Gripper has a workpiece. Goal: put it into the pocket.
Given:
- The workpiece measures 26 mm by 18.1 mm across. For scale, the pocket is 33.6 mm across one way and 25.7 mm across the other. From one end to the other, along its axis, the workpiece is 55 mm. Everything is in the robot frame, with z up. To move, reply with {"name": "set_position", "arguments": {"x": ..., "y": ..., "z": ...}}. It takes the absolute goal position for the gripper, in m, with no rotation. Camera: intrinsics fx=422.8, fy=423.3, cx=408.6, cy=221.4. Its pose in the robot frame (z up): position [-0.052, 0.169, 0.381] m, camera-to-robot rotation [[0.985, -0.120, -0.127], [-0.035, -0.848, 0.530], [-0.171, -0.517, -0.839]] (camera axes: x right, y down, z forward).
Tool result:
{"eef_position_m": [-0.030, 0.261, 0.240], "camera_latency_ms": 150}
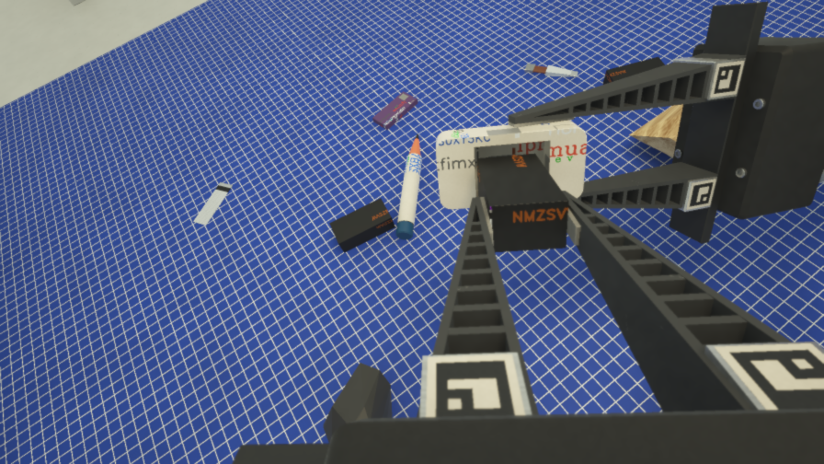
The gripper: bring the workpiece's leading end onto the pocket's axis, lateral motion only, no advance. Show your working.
Now at [-0.030, 0.261, 0.240]
Move by [0.003, 0.001, 0.001]
x: -0.030 + 0.003 = -0.027
y: 0.261 + 0.001 = 0.262
z: 0.240 + 0.001 = 0.241
=> {"name": "set_position", "arguments": {"x": -0.027, "y": 0.262, "z": 0.241}}
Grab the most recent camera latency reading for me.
150 ms
